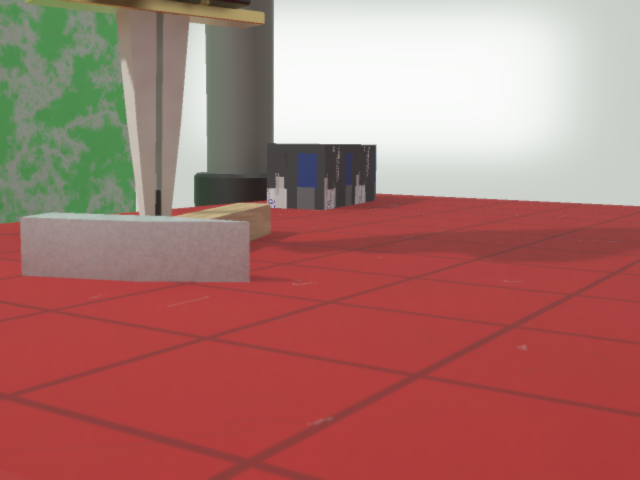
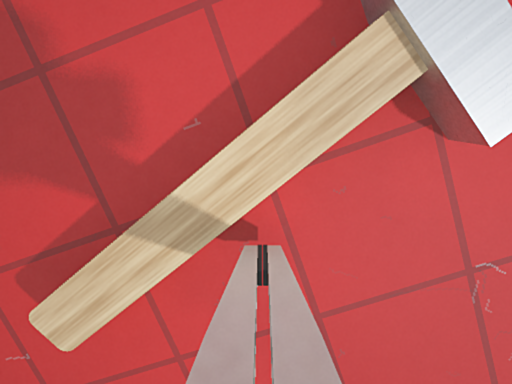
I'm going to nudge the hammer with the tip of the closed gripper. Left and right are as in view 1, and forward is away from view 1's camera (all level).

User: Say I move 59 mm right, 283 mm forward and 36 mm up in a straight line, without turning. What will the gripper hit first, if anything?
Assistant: The box
